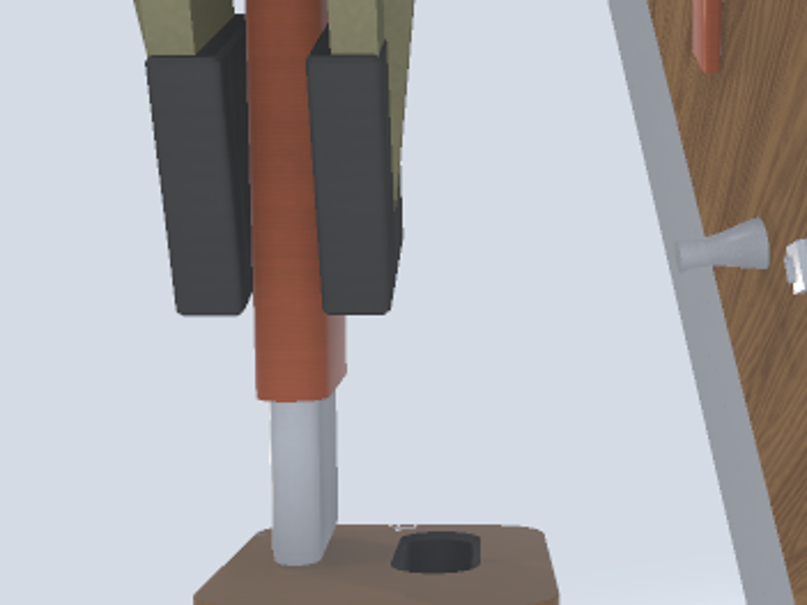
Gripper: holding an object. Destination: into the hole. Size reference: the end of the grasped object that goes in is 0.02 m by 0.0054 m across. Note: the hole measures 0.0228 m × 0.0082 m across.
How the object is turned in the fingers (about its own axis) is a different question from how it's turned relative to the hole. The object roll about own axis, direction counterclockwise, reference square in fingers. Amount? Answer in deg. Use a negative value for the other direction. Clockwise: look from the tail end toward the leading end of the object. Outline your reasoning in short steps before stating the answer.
Across its leading end, its midline runs from (285, 540) to (329, 539)
Square in the fingers, that would run from (285, 540) to (329, 539)
So it's rolled about 0°
=> 0

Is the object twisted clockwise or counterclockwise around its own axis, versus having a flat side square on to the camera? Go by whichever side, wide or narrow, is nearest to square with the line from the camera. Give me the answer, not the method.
Clockwise

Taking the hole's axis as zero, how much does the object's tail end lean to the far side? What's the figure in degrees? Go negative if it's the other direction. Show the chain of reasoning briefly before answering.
If it were straight, the object would be seen about 79° from end-on
It's seen about 73° from end-on
Its tail end leans 79 - 73 = 6° to the near side, so its leading end points to the far side
=> -6

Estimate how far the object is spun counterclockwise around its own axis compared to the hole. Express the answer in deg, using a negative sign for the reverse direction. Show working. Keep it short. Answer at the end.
Across its leading end, its midline runs from (285, 540) to (329, 539)
Matched to the hole, that would run from (285, 540) to (329, 539)
So it's rolled about 0°
=> 0

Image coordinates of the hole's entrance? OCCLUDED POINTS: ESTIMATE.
(438, 550)

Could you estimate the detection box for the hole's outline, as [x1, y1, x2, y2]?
[398, 532, 473, 571]

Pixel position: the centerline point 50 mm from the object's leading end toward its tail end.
(297, 106)

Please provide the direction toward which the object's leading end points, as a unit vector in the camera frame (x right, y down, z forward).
[0.01, 0.99, 0.11]

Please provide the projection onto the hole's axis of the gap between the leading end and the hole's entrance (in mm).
1.3 mm

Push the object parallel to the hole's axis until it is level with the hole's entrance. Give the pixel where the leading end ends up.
(307, 551)

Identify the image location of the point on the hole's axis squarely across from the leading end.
(438, 539)
